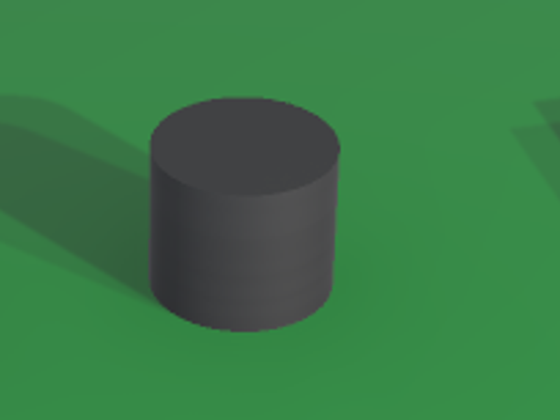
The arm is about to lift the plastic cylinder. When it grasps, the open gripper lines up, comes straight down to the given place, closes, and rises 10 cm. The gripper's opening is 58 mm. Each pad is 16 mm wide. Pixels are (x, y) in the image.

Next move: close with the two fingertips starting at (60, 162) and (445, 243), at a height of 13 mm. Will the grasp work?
Yes.
